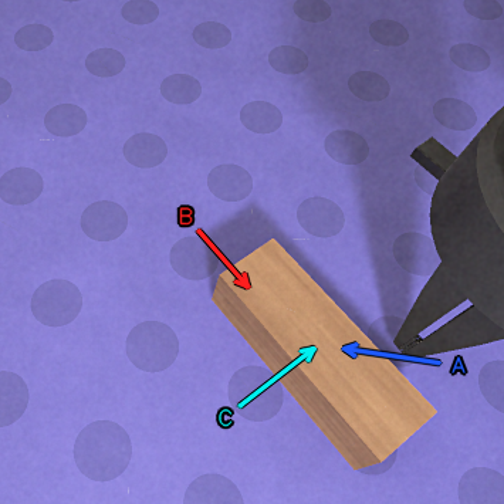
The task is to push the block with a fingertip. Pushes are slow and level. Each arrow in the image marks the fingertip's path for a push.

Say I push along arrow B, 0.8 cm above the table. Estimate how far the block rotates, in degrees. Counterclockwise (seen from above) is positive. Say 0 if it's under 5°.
0
